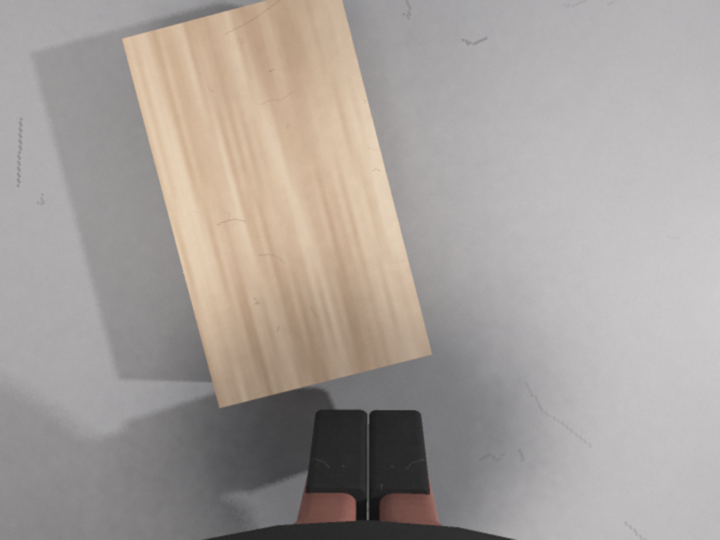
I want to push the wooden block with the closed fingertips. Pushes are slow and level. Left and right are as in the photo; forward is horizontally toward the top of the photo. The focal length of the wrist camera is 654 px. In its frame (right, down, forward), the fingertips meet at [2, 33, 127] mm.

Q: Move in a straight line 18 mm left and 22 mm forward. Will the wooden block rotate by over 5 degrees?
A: Yes.
